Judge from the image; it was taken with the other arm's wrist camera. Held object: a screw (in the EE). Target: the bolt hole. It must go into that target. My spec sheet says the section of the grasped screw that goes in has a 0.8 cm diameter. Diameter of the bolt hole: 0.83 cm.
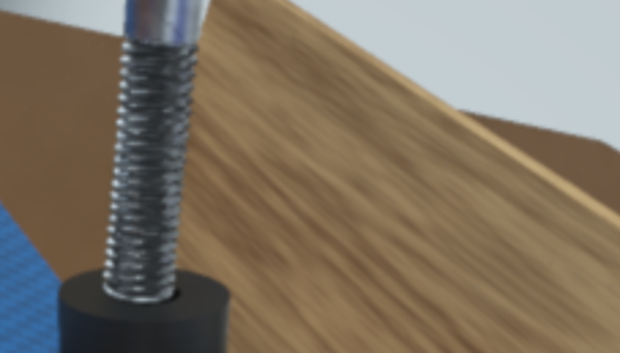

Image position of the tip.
(137, 291)
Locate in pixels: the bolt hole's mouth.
(144, 292)
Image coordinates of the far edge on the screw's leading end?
(138, 278)
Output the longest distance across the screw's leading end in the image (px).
69 px
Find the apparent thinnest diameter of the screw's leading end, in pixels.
26 px
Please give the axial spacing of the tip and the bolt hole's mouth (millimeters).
0.5 mm
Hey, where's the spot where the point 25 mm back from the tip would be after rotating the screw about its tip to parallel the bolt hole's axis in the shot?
(144, 53)
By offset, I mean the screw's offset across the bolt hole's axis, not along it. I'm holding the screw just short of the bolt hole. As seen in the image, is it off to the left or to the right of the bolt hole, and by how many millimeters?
To the left, 0.7 mm
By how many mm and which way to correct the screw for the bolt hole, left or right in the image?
0.7 mm right
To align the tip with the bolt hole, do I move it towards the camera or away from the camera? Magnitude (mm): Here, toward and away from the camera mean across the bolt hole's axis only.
Away, 1.1 mm
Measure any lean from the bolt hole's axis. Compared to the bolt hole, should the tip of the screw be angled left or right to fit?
Right.
